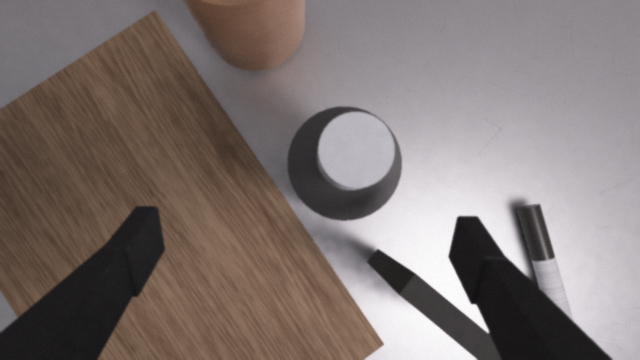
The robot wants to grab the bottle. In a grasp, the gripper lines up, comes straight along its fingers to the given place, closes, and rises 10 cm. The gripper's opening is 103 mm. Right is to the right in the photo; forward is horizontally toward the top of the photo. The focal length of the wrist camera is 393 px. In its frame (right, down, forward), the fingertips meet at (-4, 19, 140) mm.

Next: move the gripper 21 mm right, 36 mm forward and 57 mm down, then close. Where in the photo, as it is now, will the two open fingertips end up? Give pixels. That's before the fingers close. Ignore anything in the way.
(247, 150) and (449, 156)

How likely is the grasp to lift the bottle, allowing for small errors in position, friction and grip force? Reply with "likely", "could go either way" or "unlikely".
likely
